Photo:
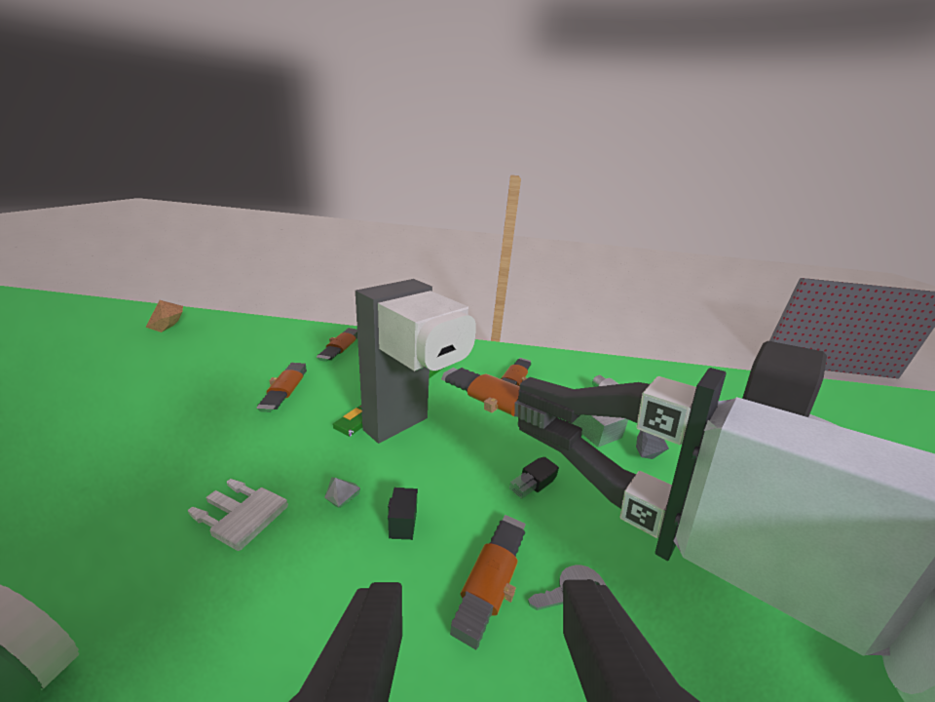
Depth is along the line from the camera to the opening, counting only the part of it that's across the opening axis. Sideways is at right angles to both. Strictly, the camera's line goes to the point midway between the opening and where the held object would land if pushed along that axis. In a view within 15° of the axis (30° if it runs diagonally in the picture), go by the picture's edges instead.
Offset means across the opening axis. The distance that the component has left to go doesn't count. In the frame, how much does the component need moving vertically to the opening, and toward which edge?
12 mm, toward the top edge

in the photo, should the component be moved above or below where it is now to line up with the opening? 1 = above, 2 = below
1

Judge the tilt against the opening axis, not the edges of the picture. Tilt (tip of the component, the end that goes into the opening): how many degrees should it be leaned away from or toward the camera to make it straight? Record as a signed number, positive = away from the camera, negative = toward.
-2.5°

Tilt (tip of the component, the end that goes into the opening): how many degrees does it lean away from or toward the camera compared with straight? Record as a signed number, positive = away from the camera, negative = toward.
2.5°

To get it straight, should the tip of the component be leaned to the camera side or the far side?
Lean it 2.5° to the camera side.

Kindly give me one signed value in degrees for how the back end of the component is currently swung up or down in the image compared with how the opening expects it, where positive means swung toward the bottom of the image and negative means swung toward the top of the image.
-6.0°

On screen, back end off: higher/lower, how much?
Higher, 6.0°
